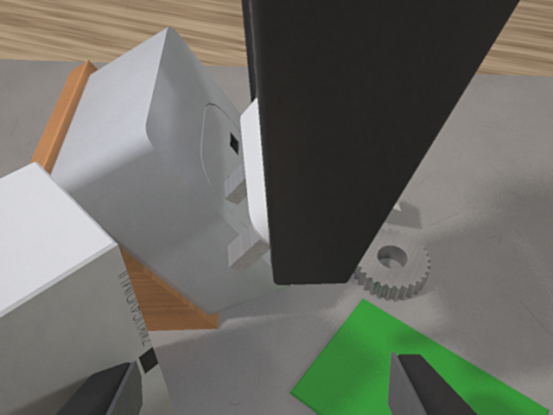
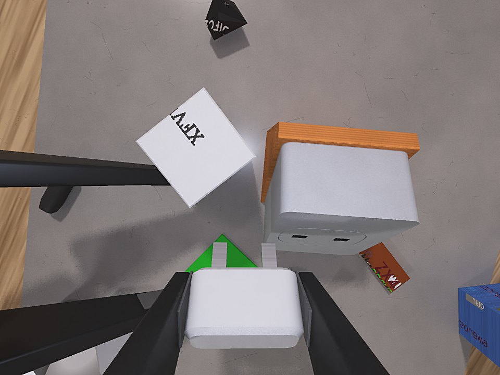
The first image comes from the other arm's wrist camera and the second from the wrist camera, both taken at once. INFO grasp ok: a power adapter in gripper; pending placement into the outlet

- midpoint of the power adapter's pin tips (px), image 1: x=231, y=225
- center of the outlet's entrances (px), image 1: x=233, y=165
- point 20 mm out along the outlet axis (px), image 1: x=288, y=139
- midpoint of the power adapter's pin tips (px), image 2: x=244, y=244
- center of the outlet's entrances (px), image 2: x=320, y=238
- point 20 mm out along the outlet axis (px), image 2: x=321, y=278
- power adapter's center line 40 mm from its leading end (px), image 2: x=244, y=335
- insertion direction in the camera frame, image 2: [0.06, -0.92, 0.39]
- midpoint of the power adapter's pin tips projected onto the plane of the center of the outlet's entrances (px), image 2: x=245, y=225
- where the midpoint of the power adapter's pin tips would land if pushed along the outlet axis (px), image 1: x=202, y=237

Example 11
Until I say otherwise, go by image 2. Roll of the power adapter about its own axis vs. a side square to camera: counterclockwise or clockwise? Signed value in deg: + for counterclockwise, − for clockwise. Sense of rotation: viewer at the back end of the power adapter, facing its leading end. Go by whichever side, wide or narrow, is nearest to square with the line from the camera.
-1

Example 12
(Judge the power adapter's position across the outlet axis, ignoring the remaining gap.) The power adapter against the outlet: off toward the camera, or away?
toward the camera

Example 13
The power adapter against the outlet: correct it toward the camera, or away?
away

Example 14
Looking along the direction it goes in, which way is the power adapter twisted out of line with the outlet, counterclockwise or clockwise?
It's twisted 2° counterclockwise out of line.

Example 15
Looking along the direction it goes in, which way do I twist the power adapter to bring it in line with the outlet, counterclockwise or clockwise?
Twist it 2° clockwise.

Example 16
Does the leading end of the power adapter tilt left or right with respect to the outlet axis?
left

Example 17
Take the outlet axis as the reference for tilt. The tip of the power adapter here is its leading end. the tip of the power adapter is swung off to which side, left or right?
left

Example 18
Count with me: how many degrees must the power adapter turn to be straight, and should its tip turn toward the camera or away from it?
20 degrees, toward the camera.

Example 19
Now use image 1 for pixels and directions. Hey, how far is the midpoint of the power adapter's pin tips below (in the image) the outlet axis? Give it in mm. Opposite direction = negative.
15.0

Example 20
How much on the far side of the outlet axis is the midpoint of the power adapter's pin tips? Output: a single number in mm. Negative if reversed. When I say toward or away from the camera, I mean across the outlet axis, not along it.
-38.9

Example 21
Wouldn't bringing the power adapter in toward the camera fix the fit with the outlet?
No
